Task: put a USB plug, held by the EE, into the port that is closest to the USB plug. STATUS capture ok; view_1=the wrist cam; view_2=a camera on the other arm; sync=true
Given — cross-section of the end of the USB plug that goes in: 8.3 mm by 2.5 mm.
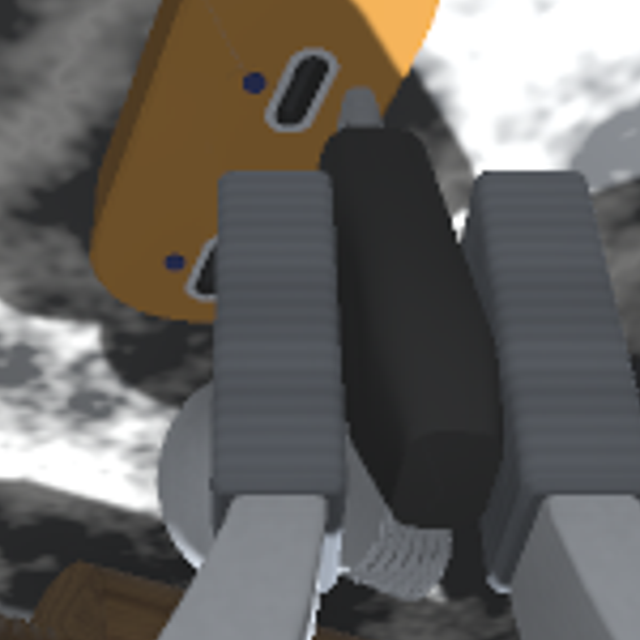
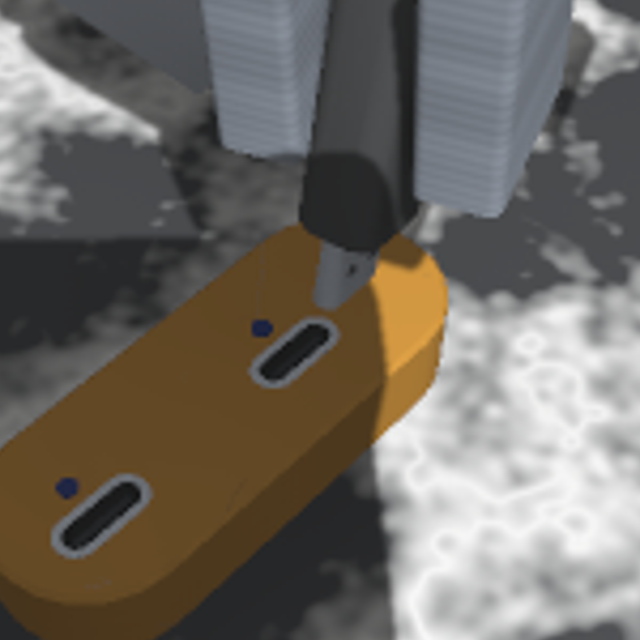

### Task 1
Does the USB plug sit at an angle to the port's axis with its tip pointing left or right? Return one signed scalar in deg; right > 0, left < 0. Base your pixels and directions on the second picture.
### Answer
-7
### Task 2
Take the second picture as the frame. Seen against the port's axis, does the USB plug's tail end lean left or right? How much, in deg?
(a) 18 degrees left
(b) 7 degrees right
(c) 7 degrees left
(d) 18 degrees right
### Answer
b
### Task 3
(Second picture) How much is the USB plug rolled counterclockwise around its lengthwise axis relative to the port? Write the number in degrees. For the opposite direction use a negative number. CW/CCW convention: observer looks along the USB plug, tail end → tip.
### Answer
8
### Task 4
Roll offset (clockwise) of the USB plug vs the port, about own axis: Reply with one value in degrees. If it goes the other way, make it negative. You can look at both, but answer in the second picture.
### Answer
-8
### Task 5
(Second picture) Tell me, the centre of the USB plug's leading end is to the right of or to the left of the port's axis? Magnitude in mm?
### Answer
4.3 mm right
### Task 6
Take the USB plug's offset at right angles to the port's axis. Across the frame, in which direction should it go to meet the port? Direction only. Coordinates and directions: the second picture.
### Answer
left
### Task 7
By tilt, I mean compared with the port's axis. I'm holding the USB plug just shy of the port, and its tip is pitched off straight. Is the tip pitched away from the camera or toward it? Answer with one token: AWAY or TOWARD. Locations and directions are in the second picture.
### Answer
TOWARD
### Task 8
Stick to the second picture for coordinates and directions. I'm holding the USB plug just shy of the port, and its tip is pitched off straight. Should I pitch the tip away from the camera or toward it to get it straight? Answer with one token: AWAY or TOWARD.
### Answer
AWAY
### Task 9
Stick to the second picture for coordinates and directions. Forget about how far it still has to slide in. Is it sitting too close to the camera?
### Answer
No
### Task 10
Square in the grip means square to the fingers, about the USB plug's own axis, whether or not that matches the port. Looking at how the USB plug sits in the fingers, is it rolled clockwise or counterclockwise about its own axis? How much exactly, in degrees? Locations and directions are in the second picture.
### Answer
9 degrees clockwise
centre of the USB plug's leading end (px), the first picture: (351, 129)
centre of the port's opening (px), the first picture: (301, 91)
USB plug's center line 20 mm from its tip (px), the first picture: (397, 301)
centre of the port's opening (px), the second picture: (294, 352)
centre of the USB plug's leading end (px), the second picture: (344, 287)
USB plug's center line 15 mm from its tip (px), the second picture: (375, 128)
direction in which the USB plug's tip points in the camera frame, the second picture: [-0.11, 0.65, 0.75]
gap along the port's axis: 7.2 mm
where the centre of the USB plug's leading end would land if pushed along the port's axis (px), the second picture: (341, 344)
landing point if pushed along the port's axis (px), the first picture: (343, 68)
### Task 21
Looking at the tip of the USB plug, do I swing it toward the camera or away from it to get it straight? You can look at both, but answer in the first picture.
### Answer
Toward
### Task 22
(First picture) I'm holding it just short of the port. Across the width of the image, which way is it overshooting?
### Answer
To the right.
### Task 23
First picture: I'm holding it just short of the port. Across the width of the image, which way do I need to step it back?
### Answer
To the left.
